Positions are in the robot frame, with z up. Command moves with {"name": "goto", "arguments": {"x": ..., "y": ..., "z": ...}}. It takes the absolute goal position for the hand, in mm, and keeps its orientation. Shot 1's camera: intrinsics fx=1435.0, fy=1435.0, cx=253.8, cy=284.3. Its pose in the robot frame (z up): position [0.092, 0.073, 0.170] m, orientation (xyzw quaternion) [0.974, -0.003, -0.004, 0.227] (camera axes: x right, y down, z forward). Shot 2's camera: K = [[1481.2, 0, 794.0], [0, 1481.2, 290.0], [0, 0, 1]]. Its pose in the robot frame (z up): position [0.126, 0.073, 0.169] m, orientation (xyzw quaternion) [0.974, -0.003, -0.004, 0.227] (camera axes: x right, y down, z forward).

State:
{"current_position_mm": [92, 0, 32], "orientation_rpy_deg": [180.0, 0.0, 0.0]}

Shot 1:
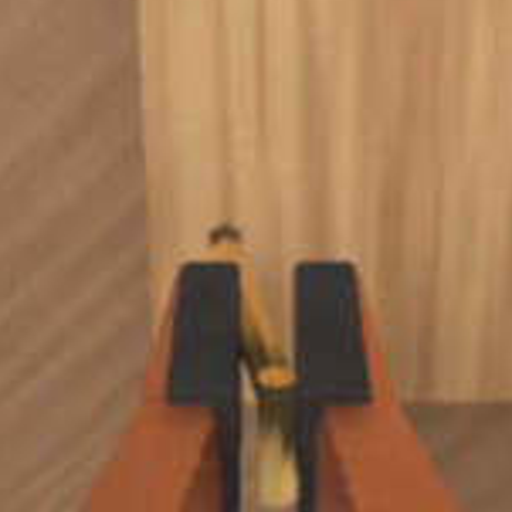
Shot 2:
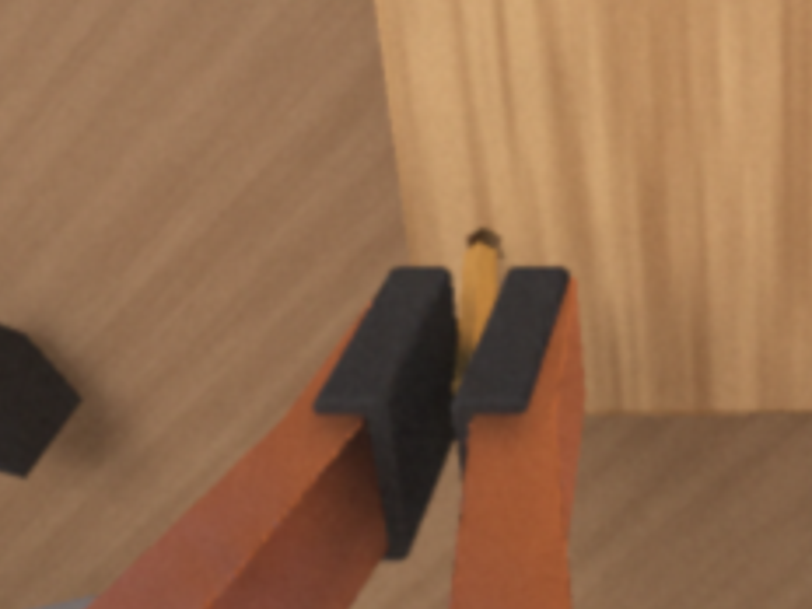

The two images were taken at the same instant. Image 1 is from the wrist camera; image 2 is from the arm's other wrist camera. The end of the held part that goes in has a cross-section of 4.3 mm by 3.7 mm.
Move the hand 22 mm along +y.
{"name": "goto", "arguments": {"x": 92, "y": 22, "z": 32}}

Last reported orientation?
[180.0, 0.0, 0.0]

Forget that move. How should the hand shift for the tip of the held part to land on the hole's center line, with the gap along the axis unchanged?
{"name": "goto", "arguments": {"x": 92, "y": 1, "z": 32}}
